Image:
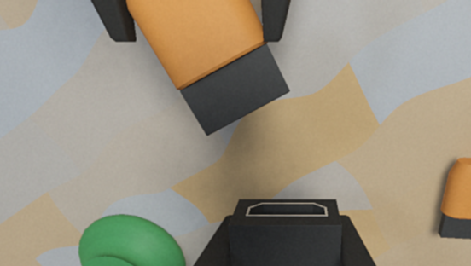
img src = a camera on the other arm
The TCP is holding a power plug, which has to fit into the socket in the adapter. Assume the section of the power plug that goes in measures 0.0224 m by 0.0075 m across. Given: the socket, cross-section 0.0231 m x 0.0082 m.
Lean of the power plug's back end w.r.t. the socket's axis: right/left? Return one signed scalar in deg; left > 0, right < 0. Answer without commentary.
+26
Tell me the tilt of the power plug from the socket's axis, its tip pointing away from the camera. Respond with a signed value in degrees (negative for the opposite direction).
-5
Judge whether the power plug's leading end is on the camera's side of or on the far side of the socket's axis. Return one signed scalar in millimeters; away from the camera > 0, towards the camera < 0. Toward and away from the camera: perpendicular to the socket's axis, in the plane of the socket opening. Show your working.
Tip at (249, 112), socket at (287, 209)
Gap along the axis ≈ 31.2 mm
Pushed straight in, it lands at (256, 225)
Its miss has a component of 14.8 px towards the camera
Scale that way ≈ 1.51 px/mm
Offset = 14.8 / 1.51 = 9.8 mm
=> -9.8
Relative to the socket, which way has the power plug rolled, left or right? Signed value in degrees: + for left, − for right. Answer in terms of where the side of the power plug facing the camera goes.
-7
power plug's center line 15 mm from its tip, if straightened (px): (244, 46)
